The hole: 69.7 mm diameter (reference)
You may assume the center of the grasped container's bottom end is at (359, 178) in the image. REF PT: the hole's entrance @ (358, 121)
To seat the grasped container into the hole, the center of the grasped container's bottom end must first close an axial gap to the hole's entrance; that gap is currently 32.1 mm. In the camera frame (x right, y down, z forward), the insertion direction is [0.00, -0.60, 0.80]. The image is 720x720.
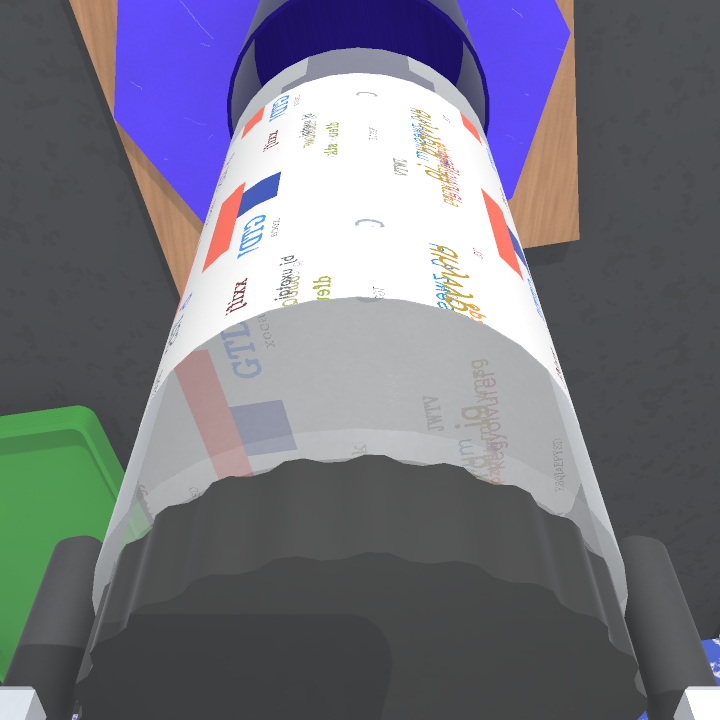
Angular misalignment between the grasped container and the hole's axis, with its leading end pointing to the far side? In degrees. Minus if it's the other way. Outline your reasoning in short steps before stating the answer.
Leading end at (359, 178)
50 mm back along its center line: (359, 287)
If it were straight, that would be at (358, 286)
The difference has a component of 0.5 px to the far side
At about 4.33 px/mm, that's 0.5 / 4.33 = 0.1 mm
Its back end leans asin(0.1 / 50) = 0° that way
=> 0
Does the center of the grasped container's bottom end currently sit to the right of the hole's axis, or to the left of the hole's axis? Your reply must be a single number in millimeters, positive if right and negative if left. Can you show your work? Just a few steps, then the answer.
Leading end at (359, 178), hole at (358, 121)
Gap along the axis ≈ 32.1 mm
Pushed straight in, it lands at (359, 129)
Its miss has a component of 0.9 px right
Scale that way ≈ 3.62 px/mm
Offset = 0.9 / 3.62 = 0.2 mm
=> 0.2
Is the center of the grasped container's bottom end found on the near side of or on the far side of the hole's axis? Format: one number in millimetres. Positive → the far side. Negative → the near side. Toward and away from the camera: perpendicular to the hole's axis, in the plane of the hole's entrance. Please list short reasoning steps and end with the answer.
Leading end at (359, 178), hole at (358, 121)
Gap along the axis ≈ 32.1 mm
Pushed straight in, it lands at (359, 129)
Its miss has a component of 7.8 px to the far side
Scale that way ≈ 3.52 px/mm
Offset = 7.8 / 3.52 = 2.2 mm
=> 2.2
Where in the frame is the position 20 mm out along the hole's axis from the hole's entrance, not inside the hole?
(358, 150)
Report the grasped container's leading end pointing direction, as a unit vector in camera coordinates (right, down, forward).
[0.00, -0.60, 0.80]
